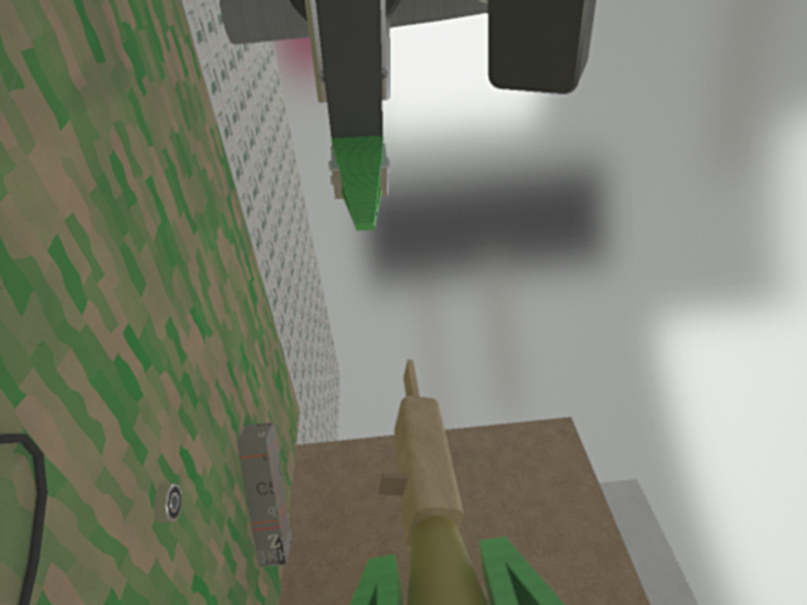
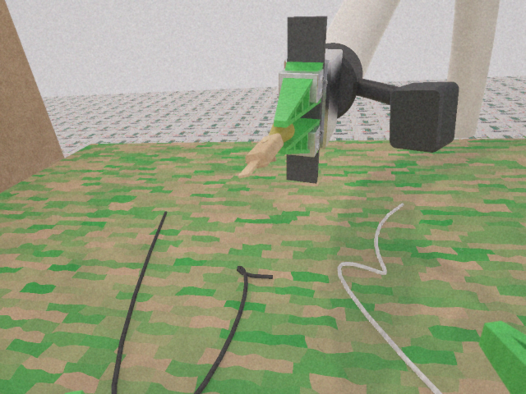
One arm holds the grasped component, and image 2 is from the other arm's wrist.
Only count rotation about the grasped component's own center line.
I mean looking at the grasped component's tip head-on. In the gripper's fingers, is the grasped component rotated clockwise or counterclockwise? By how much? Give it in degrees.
counterclockwise, 19 deg
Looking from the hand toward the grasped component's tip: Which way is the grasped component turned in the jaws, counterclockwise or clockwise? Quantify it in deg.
clockwise, 19 deg
